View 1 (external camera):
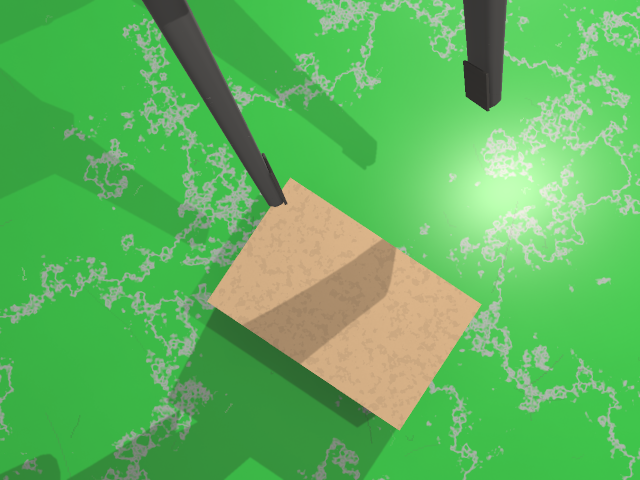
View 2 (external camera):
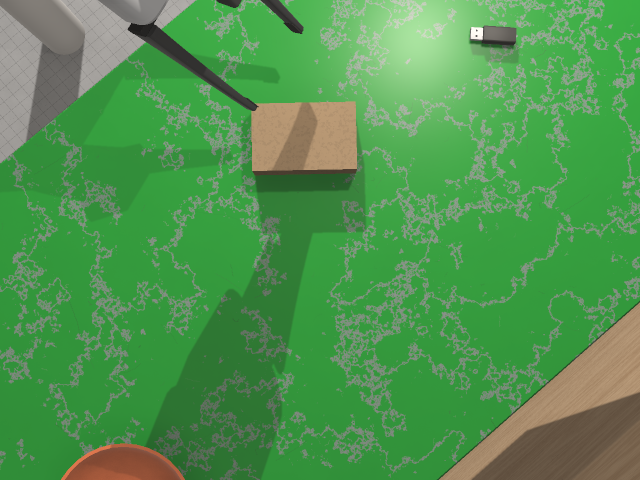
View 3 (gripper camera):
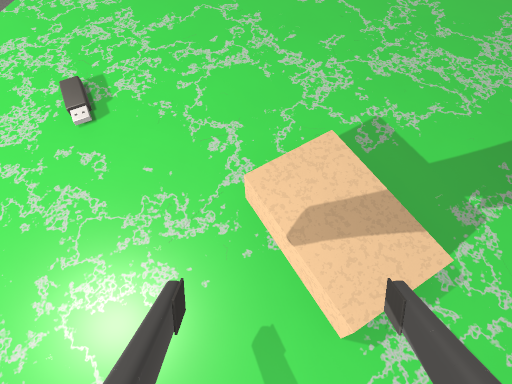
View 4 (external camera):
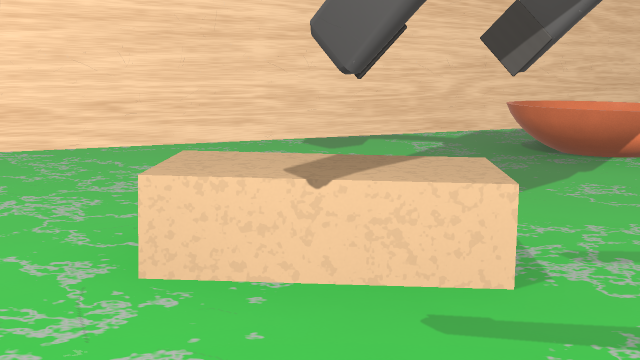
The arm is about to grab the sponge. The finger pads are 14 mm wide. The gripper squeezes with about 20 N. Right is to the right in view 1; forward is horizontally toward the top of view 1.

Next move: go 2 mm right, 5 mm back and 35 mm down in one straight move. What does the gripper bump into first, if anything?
The sponge
